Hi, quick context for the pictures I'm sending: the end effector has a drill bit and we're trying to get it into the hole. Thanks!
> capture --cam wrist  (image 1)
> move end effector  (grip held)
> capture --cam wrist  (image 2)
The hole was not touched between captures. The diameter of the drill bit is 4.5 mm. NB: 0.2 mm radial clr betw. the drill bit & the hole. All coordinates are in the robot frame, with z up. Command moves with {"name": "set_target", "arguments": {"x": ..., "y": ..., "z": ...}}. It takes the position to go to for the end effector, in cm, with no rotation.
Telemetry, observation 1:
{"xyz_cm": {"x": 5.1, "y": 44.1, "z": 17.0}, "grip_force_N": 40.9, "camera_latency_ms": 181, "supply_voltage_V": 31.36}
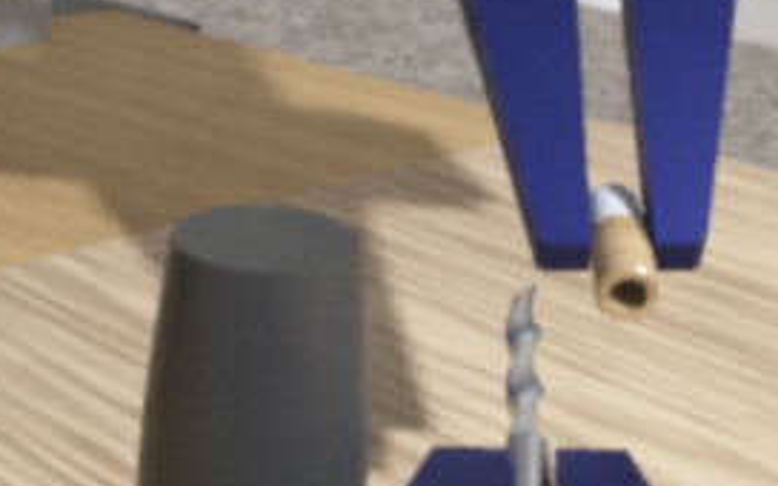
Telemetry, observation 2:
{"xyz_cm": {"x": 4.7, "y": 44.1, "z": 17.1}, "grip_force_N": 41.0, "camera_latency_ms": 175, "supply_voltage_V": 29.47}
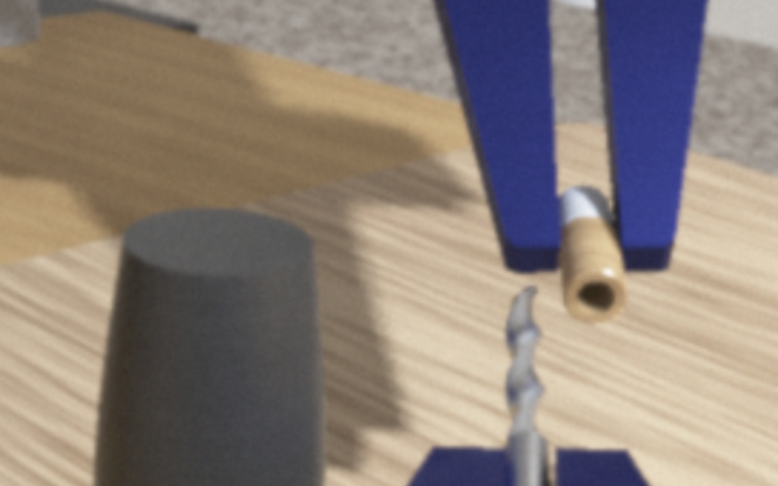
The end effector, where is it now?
{"x": 4.7, "y": 44.1, "z": 17.1}

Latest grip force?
41.0 N

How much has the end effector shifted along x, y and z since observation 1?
{"x": -0.4, "y": 0.0, "z": 0.1}
